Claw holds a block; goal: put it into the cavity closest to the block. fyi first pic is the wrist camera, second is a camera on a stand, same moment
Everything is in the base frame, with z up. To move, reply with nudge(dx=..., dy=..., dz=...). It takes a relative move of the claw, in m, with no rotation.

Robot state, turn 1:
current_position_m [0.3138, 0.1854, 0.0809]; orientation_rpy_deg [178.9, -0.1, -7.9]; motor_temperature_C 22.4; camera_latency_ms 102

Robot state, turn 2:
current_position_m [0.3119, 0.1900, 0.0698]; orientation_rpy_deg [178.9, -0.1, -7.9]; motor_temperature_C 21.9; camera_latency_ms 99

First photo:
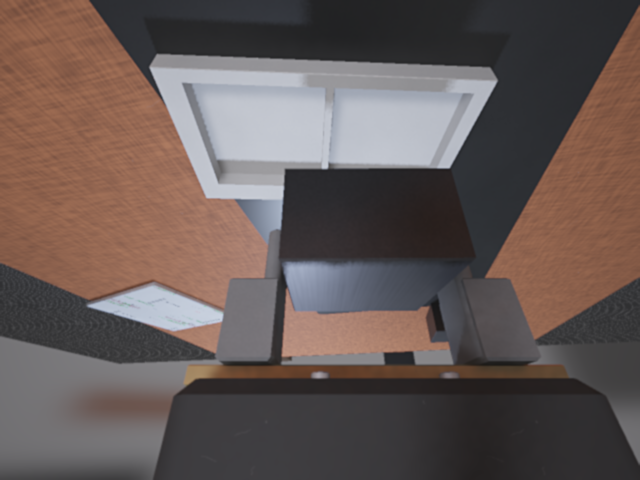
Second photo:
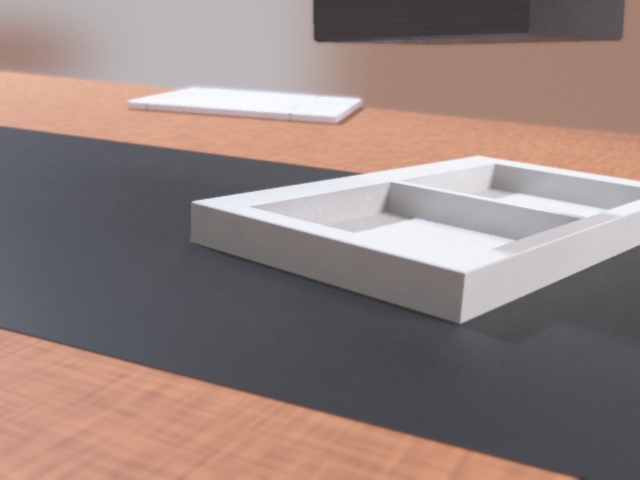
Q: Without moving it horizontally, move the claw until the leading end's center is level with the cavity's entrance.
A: nudge(dx=0.0000, dy=0.0000, dz=-0.0436)
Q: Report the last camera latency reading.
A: 99 ms
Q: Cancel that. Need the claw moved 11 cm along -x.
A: nudge(dx=-0.1100, dy=0.0000, dz=0.0000)
